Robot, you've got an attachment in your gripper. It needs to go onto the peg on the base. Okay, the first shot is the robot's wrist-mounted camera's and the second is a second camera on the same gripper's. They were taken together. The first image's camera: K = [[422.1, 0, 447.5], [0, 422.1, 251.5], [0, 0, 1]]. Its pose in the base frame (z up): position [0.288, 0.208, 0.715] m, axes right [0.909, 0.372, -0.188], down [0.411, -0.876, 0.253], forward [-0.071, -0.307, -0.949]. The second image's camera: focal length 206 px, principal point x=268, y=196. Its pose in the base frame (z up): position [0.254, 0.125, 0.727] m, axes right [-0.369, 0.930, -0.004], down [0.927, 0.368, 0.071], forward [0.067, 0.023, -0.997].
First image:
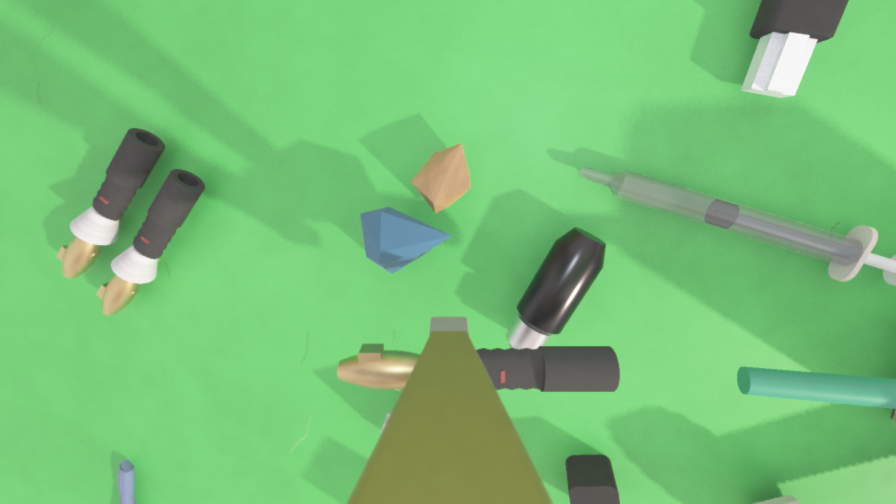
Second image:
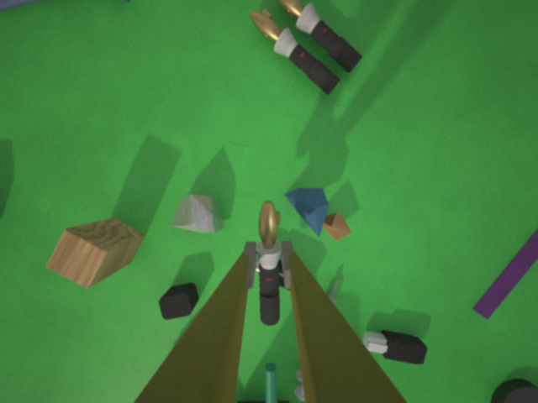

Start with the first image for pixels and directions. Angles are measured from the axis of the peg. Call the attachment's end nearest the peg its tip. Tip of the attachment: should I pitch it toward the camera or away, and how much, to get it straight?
Toward, 10°
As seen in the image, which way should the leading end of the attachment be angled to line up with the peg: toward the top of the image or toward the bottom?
bottom
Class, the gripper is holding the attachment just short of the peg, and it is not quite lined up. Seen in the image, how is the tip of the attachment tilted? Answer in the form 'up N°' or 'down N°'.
up 5°
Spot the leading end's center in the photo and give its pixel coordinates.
x=611, y=368
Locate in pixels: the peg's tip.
x=743, y=380
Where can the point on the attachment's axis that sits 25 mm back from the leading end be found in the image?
x=525, y=368
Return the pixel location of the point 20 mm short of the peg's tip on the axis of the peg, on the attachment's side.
x=665, y=373
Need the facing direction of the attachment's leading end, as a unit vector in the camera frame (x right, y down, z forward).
[1.00, 0.00, 0.00]
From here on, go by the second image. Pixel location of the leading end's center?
x=269, y=317
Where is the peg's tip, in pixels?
x=270, y=367
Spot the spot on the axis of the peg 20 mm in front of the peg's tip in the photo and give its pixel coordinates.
x=270, y=338
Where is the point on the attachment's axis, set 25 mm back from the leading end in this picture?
x=269, y=284
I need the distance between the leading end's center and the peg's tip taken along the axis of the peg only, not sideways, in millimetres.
34.4
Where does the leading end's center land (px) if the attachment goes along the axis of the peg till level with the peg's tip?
x=270, y=367
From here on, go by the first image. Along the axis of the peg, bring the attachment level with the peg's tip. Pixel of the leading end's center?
x=743, y=380
